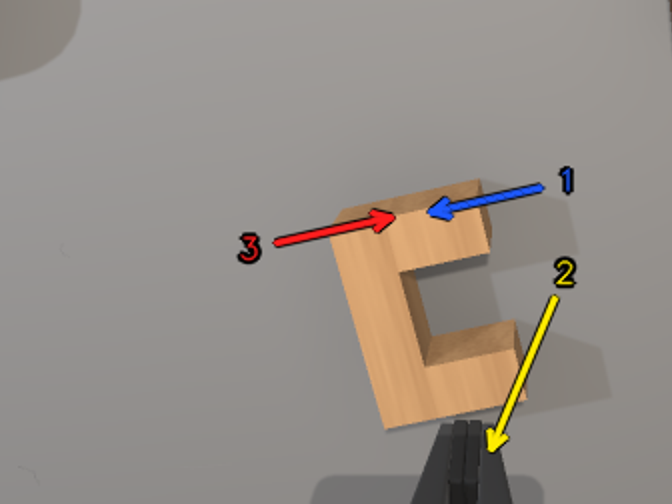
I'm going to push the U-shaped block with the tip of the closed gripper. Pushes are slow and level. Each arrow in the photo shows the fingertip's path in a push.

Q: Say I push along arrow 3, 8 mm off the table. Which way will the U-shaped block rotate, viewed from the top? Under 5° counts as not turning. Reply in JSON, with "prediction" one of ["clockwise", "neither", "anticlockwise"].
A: {"prediction": "clockwise"}

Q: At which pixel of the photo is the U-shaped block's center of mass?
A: (421, 304)

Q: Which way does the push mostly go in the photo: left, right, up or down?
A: right

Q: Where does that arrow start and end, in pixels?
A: From (276, 242) to (390, 217)
